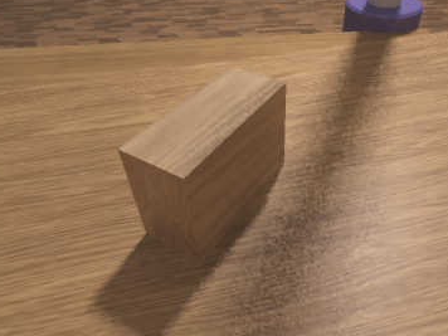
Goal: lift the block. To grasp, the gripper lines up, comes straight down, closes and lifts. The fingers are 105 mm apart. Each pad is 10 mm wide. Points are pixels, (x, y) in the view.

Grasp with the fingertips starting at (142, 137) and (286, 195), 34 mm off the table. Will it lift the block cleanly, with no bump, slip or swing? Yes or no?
Yes
